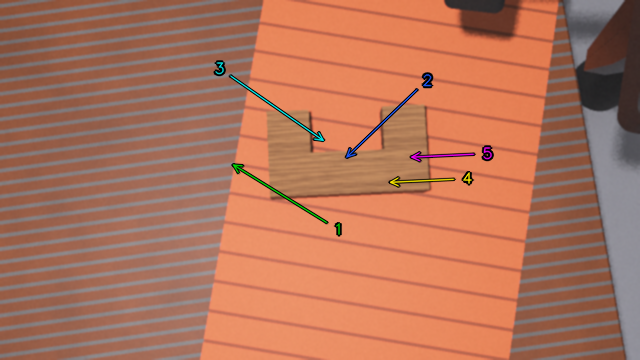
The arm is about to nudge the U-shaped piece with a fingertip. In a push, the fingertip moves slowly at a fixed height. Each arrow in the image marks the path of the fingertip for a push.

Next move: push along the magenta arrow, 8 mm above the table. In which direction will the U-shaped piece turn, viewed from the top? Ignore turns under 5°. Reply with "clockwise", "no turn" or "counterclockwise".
no turn
